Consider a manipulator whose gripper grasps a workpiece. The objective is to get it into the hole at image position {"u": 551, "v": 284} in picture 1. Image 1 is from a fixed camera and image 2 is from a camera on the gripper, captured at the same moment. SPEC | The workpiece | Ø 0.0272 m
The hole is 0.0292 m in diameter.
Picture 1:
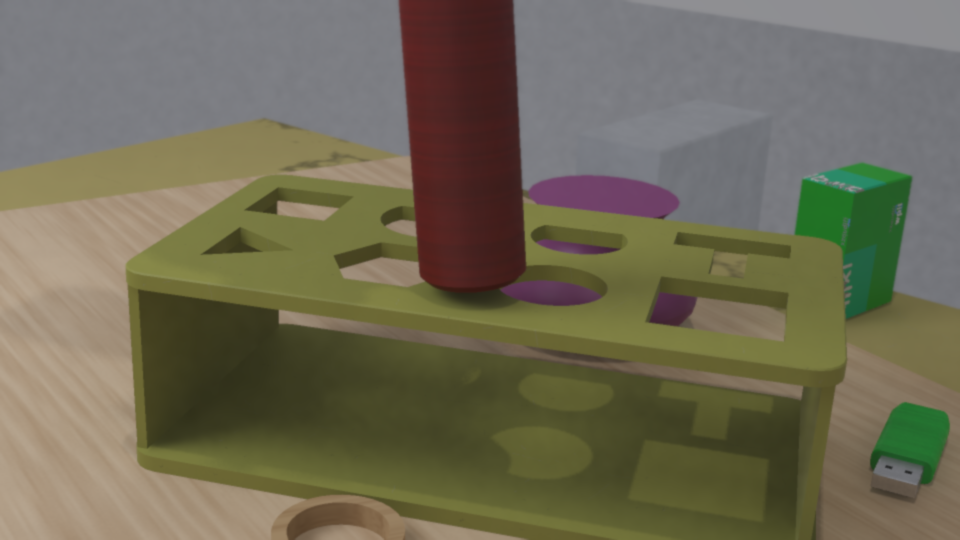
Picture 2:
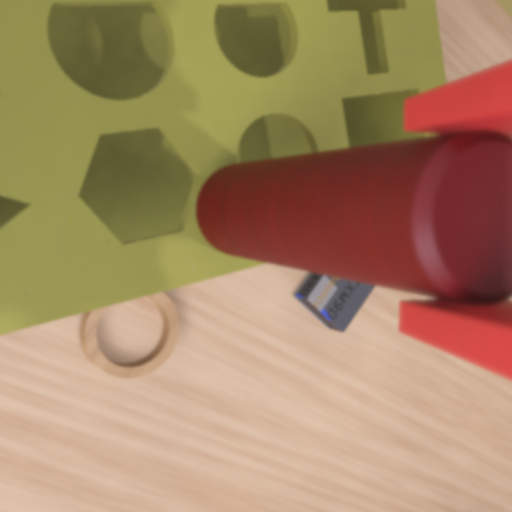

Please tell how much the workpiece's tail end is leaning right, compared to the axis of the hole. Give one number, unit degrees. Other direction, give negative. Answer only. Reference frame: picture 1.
-5.9

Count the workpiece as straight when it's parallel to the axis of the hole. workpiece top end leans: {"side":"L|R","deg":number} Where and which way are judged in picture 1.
{"side":"L","deg":5.9}

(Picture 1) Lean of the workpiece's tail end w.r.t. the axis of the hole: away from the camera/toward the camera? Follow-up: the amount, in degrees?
Away, 2.3°

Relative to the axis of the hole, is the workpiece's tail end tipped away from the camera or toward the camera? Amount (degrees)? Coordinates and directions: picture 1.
Away, 2.3°

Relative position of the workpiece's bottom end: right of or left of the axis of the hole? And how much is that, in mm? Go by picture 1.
Left, 20.2 mm

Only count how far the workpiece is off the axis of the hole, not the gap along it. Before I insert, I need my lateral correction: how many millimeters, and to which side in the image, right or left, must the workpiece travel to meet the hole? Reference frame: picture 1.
20.2 mm, right

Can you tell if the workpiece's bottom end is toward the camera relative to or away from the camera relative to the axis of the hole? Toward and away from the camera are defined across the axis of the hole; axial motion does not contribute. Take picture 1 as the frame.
Toward

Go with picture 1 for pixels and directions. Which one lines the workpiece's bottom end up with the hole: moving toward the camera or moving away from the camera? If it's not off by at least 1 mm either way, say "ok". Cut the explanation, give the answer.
Away
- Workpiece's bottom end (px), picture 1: [473, 277]
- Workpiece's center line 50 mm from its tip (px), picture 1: [461, 81]
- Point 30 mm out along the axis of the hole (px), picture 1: [559, 173]
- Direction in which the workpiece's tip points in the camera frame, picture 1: [0.06, 0.95, 0.31]
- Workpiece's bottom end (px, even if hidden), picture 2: [239, 209]
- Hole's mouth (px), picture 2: [280, 160]
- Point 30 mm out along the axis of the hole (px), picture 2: [332, 155]
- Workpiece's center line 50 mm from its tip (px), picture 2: [311, 212]
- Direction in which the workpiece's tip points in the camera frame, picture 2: [-0.50, -0.03, 0.87]
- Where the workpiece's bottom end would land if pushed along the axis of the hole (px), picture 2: [234, 209]
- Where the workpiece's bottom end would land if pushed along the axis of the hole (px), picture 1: [472, 291]

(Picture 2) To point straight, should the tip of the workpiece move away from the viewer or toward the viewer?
toward

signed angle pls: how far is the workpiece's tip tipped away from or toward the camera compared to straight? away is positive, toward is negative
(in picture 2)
+6.3°
